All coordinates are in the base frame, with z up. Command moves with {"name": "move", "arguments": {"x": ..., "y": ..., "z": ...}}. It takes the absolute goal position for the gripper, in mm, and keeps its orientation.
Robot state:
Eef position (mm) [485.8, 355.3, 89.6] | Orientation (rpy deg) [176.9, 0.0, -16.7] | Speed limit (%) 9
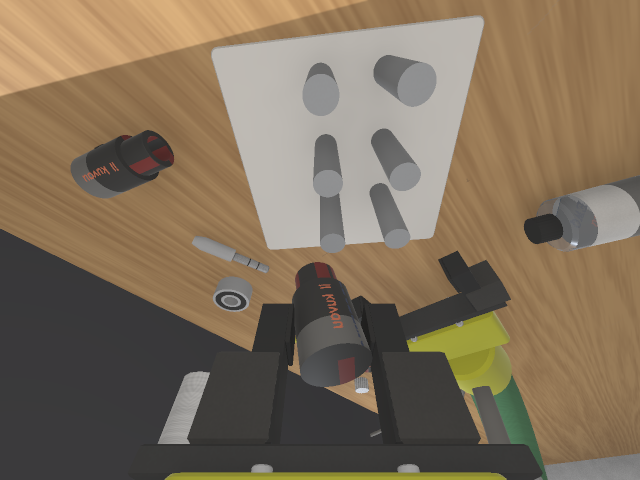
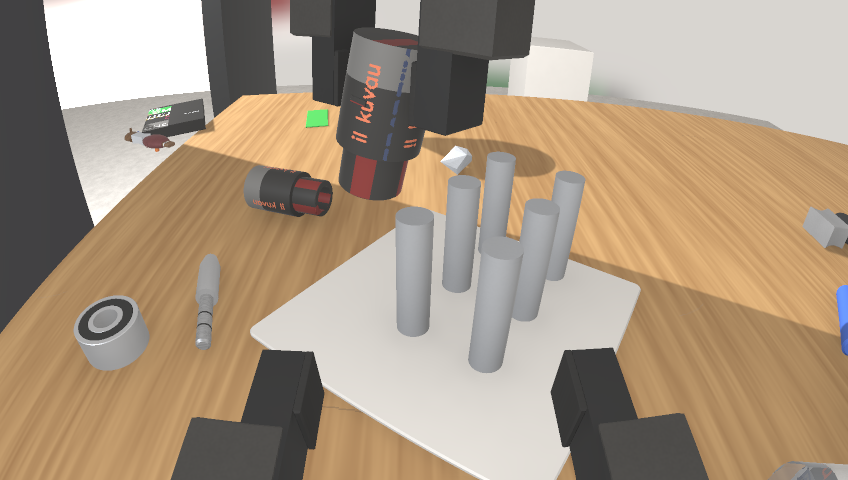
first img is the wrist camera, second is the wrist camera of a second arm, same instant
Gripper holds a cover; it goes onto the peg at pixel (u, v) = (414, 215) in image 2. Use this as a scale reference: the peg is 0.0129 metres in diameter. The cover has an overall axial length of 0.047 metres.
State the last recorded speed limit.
9%
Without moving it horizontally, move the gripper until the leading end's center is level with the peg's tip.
{"name": "move", "arguments": {"x": 485.8, "y": 355.3, "z": 76.7}}
